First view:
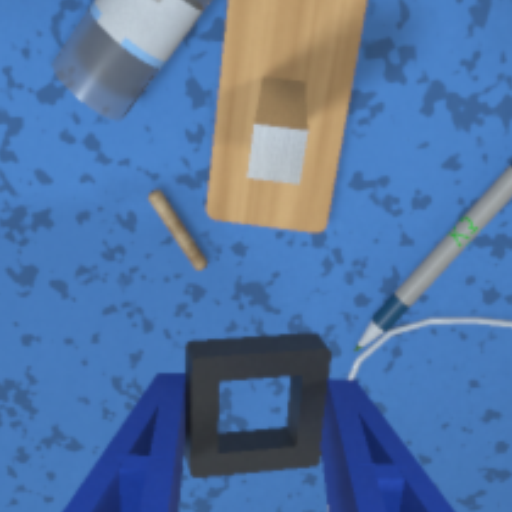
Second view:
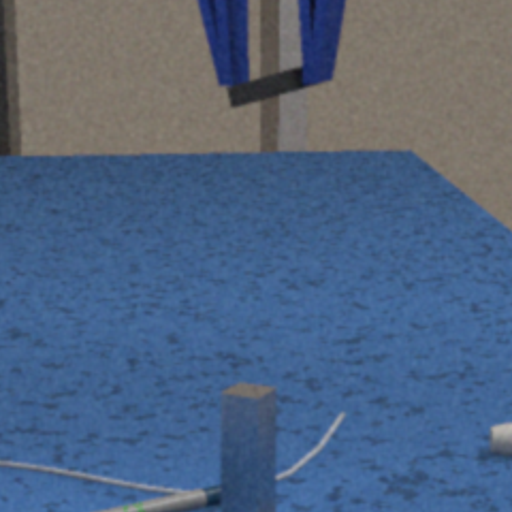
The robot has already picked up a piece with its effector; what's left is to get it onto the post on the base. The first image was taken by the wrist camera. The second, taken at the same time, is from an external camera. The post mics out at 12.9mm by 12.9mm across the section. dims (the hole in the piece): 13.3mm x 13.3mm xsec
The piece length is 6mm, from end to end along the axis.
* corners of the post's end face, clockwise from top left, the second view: [220, 392], [239, 382], [276, 387], [257, 398]
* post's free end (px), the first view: [277, 154]
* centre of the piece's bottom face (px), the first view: [250, 396]
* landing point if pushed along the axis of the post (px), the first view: [265, 224]
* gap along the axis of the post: 87.8 mm
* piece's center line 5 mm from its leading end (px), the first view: [257, 411]
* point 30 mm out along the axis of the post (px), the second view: [248, 295]
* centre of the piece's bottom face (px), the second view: [277, 95]
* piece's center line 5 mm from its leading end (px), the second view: [273, 79]

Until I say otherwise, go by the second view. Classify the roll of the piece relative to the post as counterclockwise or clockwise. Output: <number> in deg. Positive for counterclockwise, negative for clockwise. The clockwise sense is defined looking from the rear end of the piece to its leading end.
5

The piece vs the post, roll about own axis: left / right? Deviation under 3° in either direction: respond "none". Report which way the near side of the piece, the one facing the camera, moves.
right
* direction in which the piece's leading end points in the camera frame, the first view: [-0.20, -0.50, 0.85]

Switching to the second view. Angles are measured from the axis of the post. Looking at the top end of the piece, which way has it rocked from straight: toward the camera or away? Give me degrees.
Away from the camera, 6°
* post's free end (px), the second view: [248, 390]

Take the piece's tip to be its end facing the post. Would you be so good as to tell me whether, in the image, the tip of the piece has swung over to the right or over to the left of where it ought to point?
It has swung 15° over to the right.

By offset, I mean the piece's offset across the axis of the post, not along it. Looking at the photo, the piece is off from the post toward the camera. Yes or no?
No

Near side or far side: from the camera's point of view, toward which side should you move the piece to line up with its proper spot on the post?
Near side
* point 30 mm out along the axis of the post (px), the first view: [274, 191]

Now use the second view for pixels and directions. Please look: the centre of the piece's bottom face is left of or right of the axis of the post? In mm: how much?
right, 8.4 mm

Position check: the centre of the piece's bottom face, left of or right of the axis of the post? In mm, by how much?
right, 8.4 mm
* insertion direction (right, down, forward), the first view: [0.08, -0.50, 0.86]
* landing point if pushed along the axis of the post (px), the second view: [275, 376]

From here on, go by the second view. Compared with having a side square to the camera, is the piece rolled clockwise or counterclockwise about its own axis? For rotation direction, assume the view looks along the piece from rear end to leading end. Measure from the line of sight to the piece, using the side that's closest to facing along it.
clockwise

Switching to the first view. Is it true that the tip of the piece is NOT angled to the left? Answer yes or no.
no

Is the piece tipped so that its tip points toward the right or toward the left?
Its tip points toward the left.
